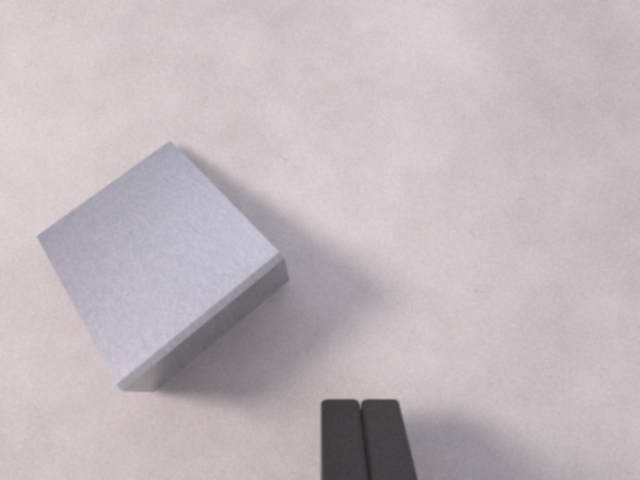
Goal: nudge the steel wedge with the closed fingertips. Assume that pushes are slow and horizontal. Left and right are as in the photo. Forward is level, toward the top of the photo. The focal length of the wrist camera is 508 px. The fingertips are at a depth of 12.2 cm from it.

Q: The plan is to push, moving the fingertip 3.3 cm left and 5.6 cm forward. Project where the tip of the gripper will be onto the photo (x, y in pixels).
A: (232, 214)

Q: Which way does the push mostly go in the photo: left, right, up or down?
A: up

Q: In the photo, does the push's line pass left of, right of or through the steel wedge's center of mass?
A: Right of it

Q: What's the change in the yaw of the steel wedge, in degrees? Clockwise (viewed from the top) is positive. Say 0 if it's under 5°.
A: -44
